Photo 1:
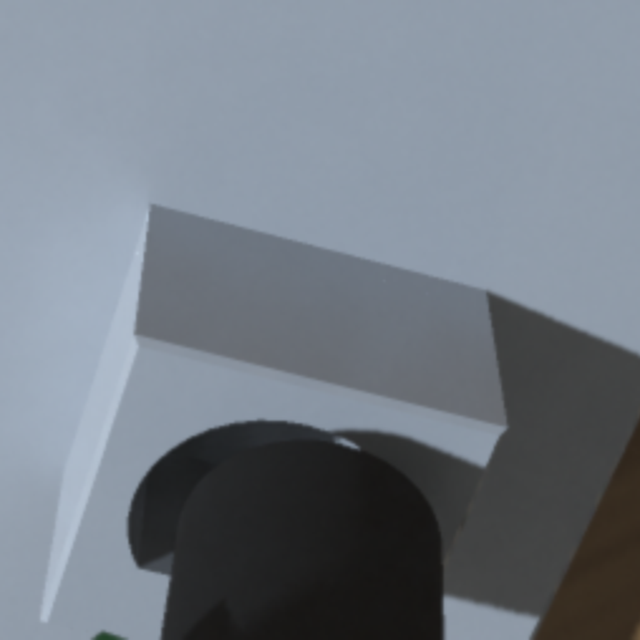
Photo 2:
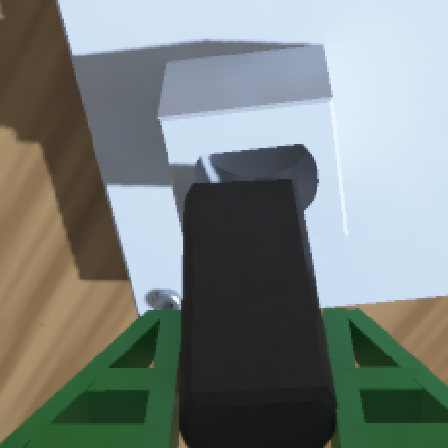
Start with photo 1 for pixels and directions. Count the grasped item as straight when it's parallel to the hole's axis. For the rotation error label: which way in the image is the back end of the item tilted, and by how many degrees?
Left, 3°
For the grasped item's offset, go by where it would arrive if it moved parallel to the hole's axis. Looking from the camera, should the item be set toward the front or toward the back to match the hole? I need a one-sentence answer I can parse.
It should be set toward the back.
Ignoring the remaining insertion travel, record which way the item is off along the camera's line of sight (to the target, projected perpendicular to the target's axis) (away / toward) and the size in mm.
Toward, 1 mm
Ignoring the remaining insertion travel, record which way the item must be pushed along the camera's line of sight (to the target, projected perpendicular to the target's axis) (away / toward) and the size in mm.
Away, 1 mm
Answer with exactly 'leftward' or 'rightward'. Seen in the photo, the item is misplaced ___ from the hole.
rightward
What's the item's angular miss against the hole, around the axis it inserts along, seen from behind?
7 degrees clockwise
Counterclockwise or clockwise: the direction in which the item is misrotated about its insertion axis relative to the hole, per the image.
clockwise
